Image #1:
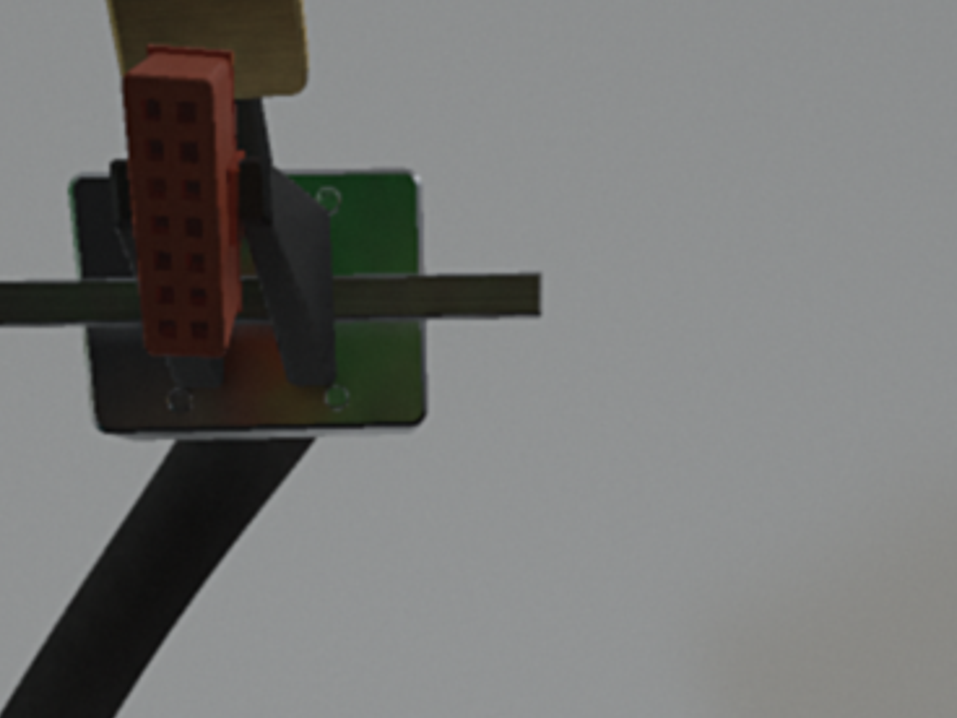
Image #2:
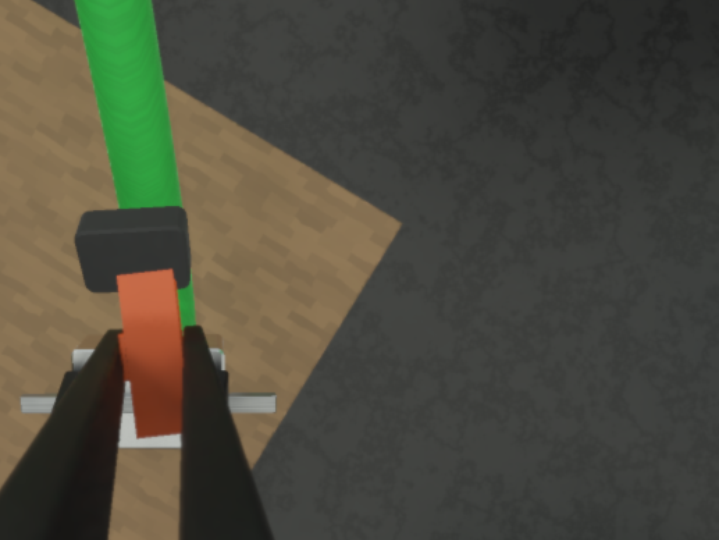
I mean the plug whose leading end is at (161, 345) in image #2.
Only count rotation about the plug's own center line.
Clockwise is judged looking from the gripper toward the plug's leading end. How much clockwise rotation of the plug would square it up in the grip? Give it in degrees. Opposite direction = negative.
4
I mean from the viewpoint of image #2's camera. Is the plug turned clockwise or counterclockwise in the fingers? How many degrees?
Counterclockwise, 4 deg
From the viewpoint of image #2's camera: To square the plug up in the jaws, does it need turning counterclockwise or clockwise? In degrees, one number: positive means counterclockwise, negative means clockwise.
-4
